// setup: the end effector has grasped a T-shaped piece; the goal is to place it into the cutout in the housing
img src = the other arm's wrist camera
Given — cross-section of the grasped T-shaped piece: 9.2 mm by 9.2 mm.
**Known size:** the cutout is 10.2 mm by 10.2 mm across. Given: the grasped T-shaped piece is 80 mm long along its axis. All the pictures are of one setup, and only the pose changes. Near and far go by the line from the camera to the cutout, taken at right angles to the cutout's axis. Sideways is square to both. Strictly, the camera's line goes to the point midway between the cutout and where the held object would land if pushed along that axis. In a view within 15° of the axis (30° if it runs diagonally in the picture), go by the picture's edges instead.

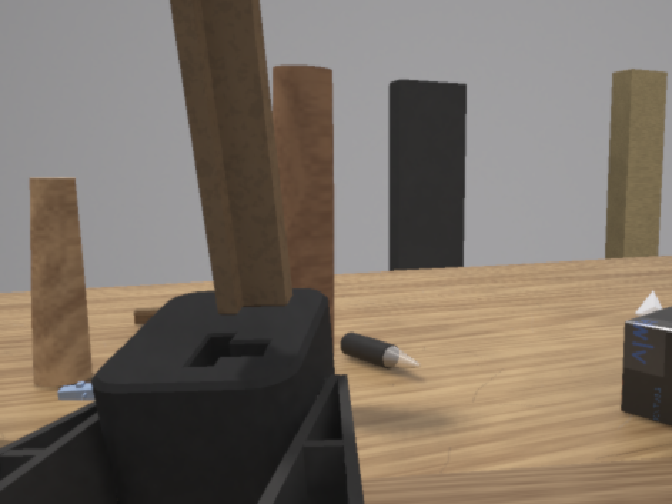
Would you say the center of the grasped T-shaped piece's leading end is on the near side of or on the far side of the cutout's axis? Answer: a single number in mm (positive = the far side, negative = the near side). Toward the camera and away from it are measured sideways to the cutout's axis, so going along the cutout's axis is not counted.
-1.9
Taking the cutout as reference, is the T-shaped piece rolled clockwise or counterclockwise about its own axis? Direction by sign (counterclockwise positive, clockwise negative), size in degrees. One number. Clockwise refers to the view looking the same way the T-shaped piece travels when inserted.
-2
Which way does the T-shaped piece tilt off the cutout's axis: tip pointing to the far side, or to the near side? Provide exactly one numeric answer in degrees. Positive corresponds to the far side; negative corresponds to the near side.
1
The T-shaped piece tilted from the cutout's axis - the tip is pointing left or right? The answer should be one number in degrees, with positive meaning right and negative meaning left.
0
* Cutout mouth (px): (232, 348)
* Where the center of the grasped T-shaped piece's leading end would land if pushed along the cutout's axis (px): (265, 347)

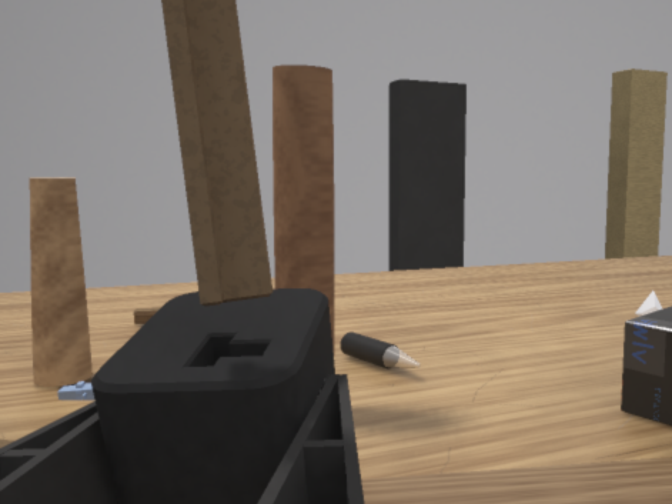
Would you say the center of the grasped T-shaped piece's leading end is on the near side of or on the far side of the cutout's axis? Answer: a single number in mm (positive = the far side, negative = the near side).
-4.8
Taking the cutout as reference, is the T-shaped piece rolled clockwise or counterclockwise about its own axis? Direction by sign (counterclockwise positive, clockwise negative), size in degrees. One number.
13
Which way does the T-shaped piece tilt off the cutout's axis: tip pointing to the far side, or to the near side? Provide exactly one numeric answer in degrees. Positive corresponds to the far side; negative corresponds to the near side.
-18
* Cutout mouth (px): (232, 348)
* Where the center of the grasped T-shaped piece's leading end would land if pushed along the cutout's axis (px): (248, 359)

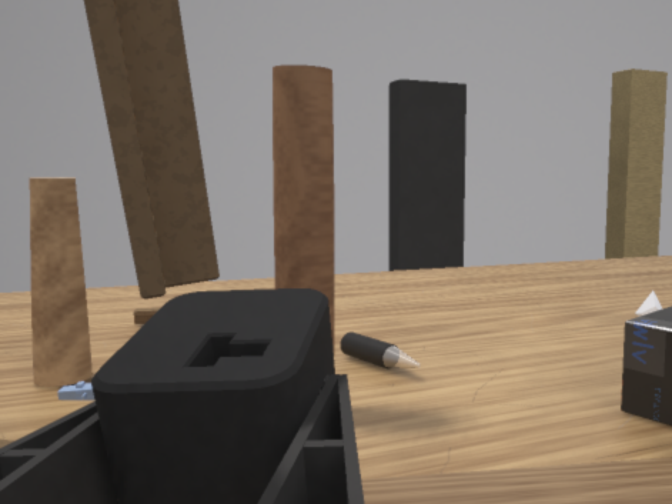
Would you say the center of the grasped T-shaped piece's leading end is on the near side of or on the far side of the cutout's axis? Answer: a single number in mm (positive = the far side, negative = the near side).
-11.8
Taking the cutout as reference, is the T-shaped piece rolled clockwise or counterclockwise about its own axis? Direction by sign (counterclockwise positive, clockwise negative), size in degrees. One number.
23
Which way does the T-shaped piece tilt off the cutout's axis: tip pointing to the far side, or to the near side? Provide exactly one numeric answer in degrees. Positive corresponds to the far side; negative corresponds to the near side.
0
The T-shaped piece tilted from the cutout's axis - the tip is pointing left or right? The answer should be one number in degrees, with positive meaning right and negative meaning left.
0
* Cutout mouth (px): (232, 348)
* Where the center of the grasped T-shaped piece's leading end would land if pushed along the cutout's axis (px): (200, 392)

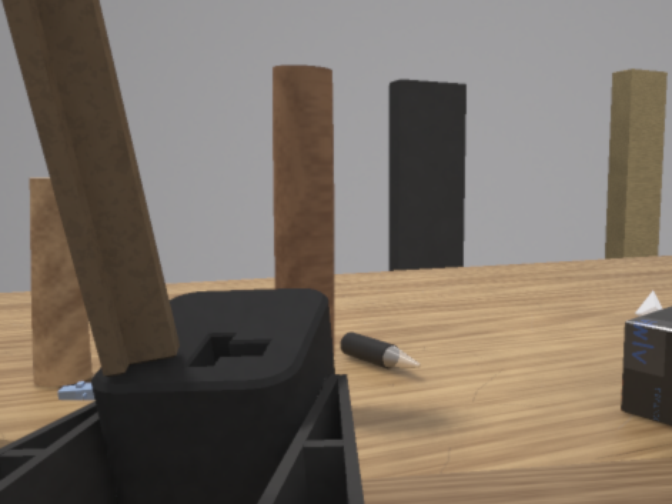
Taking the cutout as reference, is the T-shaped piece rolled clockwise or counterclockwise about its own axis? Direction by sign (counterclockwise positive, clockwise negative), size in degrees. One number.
14
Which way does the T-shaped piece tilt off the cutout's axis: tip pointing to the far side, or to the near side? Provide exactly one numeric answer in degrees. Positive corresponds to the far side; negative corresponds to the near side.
-4
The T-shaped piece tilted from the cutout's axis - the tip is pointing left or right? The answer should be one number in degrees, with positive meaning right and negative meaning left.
3
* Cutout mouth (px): (232, 348)
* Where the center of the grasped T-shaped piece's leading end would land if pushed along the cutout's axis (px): (146, 362)
